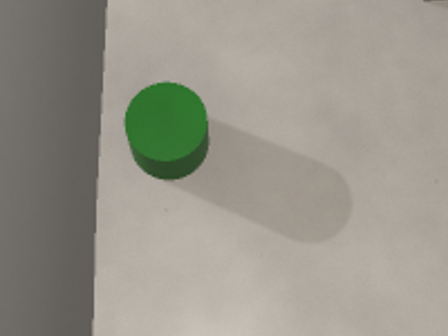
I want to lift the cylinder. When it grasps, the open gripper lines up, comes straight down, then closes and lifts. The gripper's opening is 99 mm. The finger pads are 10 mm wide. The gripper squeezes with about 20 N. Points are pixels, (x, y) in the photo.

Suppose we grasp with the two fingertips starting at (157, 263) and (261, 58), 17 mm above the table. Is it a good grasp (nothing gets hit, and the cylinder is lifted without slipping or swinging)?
No.
